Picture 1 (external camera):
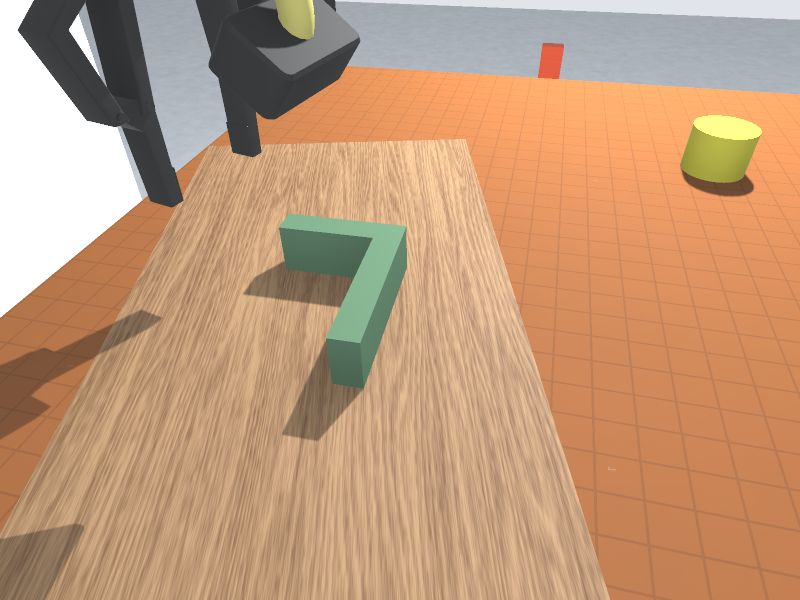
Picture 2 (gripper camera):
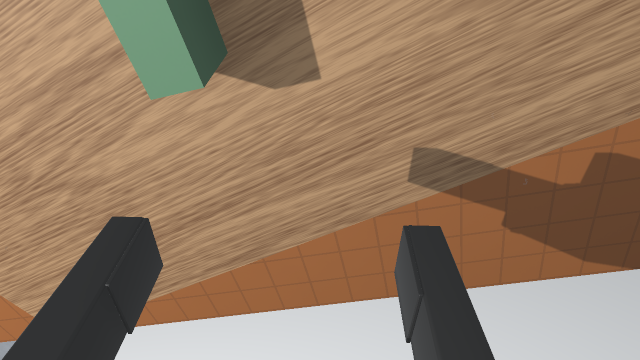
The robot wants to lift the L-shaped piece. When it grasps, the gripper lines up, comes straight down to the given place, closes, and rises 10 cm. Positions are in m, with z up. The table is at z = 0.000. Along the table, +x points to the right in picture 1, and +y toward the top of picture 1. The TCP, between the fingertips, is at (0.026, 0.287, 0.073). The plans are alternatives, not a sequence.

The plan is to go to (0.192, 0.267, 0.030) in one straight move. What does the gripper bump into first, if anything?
Nothing

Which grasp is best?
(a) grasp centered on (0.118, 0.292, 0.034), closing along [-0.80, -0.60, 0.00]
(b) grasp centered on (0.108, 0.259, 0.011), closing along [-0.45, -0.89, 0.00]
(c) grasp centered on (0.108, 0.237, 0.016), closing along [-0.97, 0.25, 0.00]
(c)

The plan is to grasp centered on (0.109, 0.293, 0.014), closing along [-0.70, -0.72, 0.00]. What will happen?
It's held firmly, and lifts cleanly.

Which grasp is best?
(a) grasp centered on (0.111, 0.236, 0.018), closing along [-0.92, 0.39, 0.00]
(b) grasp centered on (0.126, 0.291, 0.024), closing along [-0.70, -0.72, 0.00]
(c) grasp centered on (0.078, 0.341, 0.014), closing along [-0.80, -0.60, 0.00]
(a)

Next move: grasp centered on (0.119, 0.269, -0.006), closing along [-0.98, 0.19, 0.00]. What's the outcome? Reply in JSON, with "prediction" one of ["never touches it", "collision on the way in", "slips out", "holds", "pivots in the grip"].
{"prediction": "collision on the way in"}

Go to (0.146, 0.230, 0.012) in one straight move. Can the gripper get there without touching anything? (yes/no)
no

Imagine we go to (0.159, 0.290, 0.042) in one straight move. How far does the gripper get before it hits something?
All the way

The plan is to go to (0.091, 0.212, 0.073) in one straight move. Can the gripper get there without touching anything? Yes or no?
Yes
